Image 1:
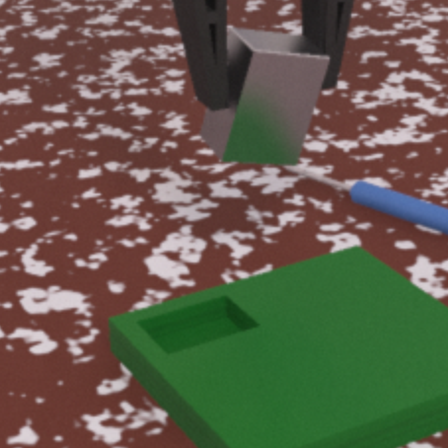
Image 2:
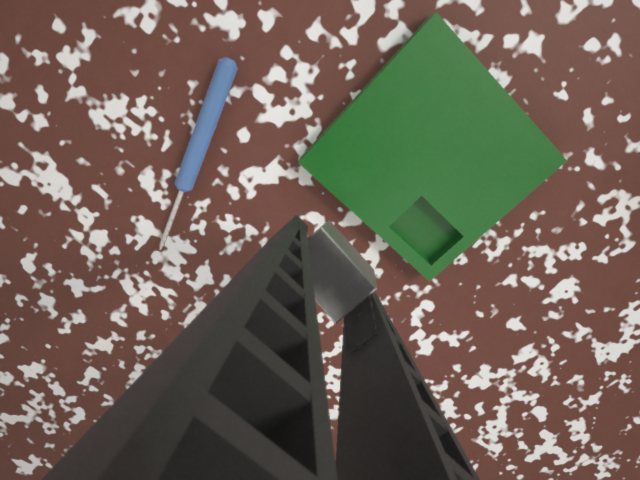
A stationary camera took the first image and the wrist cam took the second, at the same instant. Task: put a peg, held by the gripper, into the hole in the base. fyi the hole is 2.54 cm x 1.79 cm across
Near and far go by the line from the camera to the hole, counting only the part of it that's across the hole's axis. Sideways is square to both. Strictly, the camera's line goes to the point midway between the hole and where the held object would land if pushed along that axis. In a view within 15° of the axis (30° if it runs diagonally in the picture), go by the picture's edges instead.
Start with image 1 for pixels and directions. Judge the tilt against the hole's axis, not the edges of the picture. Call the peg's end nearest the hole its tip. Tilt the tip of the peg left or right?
Right
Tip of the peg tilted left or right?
Left
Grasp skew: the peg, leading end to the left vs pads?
yes
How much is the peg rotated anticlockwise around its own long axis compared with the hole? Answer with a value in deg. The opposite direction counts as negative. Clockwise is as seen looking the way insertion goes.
-4
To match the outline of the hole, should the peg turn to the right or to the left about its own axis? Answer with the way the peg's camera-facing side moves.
right
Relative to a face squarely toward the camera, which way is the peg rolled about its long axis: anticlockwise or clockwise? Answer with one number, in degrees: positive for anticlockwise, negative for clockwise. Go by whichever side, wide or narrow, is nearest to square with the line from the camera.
32
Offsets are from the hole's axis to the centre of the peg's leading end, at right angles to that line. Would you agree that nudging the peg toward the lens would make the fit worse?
No
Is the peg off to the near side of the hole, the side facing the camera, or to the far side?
far
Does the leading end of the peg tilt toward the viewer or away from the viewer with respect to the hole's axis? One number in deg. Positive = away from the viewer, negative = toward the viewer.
1
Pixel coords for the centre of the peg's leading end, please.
(247, 151)
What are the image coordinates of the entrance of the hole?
(197, 323)
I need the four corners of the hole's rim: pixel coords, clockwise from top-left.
(135, 321), (225, 295), (260, 325), (167, 354)
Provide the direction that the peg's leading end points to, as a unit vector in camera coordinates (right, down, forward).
[-0.26, 0.90, 0.36]
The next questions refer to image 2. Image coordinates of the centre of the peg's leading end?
(335, 259)
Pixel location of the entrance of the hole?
(426, 231)
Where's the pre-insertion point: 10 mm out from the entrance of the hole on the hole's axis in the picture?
(432, 241)
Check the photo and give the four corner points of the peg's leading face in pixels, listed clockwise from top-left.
(299, 249), (329, 221), (372, 269), (341, 295)
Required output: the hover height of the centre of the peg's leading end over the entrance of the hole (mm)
30.6 mm
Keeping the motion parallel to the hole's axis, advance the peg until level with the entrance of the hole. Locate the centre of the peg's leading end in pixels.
(333, 227)
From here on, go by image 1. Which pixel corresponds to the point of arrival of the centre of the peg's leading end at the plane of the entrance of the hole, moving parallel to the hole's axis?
(250, 256)
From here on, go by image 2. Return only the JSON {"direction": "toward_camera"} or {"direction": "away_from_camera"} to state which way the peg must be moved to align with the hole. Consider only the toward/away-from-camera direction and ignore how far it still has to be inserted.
{"direction": "away_from_camera"}
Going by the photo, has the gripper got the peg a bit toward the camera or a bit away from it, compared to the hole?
A bit toward the camera, 14.5 mm.
